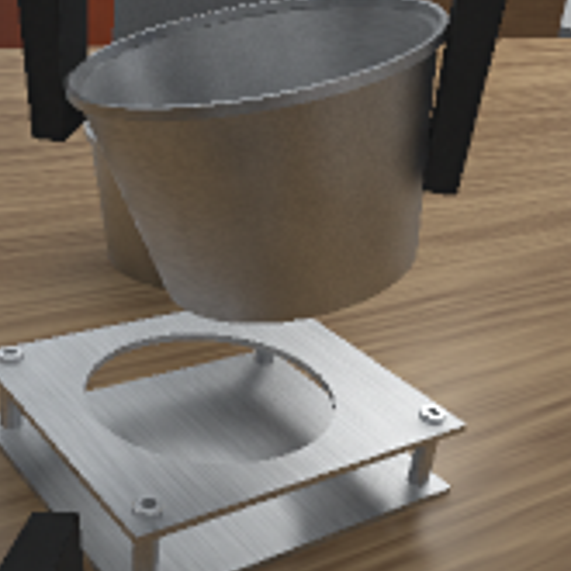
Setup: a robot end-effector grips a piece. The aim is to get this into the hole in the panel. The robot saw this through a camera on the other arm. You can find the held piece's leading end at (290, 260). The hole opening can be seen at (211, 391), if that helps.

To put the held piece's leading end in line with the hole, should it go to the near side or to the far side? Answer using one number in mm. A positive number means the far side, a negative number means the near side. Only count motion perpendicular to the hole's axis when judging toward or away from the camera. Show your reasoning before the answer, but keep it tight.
Bottom at (290, 260), hole at (211, 391)
Gap along the axis ≈ 35.6 mm
Pushed straight in, it lands at (271, 411)
Its miss has a component of 12.6 px to the near side
Scale that way ≈ 2.35 px/mm
Offset = 12.6 / 2.35 = 5.4 mm
=> 5.4

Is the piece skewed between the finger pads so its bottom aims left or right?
right

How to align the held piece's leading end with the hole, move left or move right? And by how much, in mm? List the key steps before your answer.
Bottom at (290, 260), hole at (211, 391)
Gap along the axis ≈ 35.6 mm
Pushed straight in, it lands at (271, 411)
Its miss has a component of 61.5 px right
Scale that way ≈ 4.56 px/mm
Offset = 61.5 / 4.56 = 13.5 mm
=> left, 13.5 mm

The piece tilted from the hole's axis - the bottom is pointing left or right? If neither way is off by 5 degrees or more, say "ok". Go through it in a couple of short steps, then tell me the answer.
Bottom at (290, 260)
30 mm back along its center line: (265, 113)
If it were straight, that would be at (310, 111)
The difference has a component of 43.8 px left
At about 5.42 px/mm, that's 43.8 / 5.42 = 8.1 mm
Its top leans asin(8.1 / 30) = 16° that way, so its bottom points right
=> right

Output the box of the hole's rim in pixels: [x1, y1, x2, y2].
[84, 333, 334, 463]

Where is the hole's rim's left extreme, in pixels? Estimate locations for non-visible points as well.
(86, 378)

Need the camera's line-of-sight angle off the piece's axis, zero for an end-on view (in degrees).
65 degrees

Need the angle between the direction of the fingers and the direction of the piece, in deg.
14 degrees

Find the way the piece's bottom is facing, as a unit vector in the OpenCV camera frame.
[0.15, 0.84, 0.53]

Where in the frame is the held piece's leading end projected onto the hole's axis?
(225, 242)

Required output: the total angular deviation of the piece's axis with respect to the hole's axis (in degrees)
16 degrees
